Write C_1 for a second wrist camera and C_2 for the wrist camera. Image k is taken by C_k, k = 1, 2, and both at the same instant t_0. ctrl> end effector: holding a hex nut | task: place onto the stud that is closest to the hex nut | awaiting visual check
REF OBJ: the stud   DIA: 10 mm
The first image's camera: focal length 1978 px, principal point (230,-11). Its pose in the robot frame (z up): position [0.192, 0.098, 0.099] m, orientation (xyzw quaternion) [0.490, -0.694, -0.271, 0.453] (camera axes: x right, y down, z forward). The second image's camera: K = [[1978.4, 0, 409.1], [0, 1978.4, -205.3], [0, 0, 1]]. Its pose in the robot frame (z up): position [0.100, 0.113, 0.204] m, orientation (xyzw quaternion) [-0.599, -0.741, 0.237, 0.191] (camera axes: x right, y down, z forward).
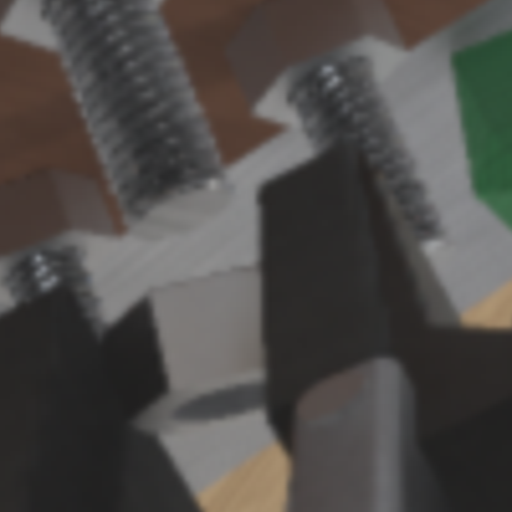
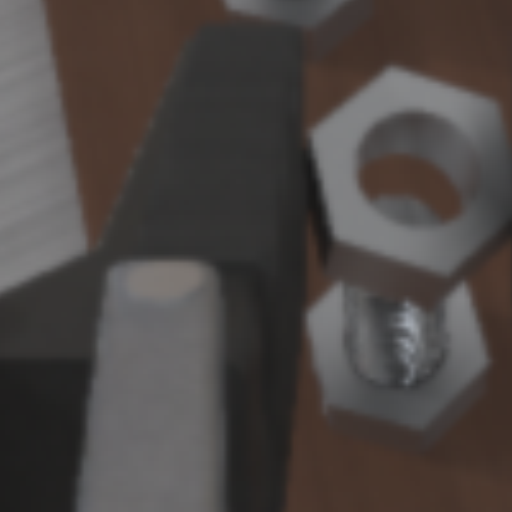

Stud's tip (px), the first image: (183,214)
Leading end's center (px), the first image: (209,303)
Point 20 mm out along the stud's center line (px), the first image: (270,429)
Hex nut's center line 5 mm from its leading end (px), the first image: (222,360)
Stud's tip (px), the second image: (395,245)
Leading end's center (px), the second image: (402,210)
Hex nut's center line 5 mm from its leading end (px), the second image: (411,186)
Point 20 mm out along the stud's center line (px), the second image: (393,146)
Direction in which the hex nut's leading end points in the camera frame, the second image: [-0.15, 0.57, 0.81]
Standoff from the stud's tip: 8.3 mm
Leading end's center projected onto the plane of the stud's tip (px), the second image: (403,248)
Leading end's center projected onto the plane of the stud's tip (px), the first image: (174,217)

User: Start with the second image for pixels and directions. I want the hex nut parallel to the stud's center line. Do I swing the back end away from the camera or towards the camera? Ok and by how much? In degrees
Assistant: 0 degrees

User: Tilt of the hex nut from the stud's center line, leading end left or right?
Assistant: Left

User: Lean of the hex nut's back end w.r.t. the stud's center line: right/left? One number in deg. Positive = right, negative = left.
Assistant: 9
